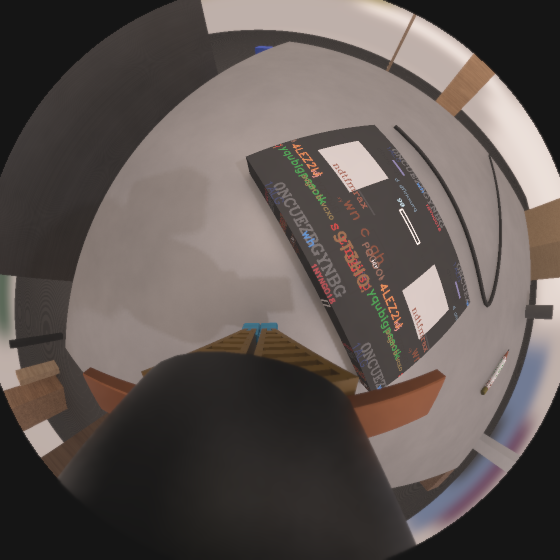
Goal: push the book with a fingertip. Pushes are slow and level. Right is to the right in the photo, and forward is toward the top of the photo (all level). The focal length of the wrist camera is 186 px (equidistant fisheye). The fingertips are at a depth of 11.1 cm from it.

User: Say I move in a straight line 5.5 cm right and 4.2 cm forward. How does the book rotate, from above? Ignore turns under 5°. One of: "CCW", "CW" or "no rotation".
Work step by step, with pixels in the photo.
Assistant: The push goes from [260, 329] to [347, 262].
In the photo, it goes mostly right.
The center of mass is at [384, 235].
The push's line passes through the center of mass.
Pushing right, through the center of mass, slides it with almost no turn.
Answer: no rotation
